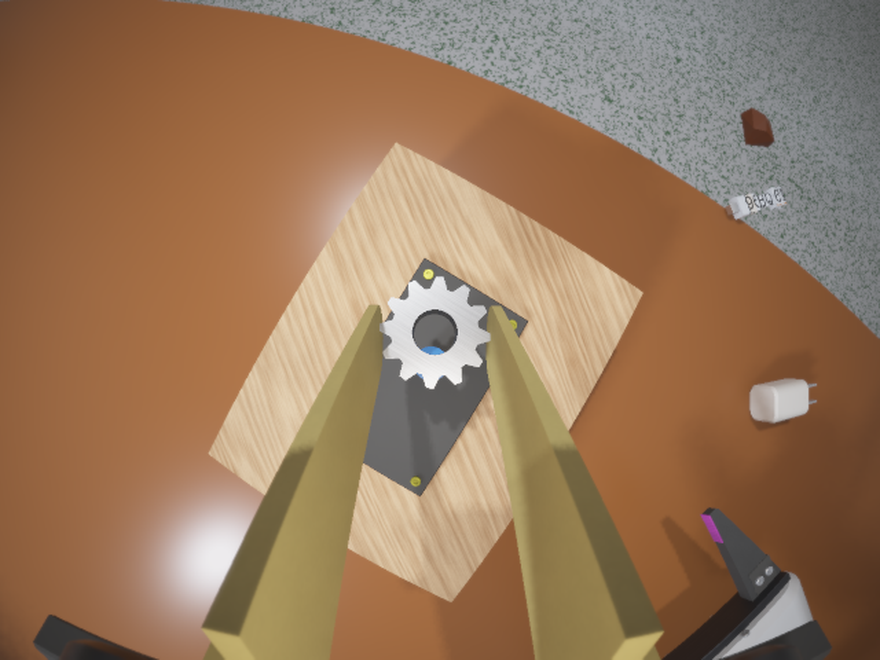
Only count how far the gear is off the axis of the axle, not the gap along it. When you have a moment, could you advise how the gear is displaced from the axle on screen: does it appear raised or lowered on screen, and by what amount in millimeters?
Raised, 9.7 mm
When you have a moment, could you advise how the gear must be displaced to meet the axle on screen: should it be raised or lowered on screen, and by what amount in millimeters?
Lowered, 9.7 mm
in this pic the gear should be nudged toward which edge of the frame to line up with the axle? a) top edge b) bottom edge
b
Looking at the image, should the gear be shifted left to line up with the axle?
Yes
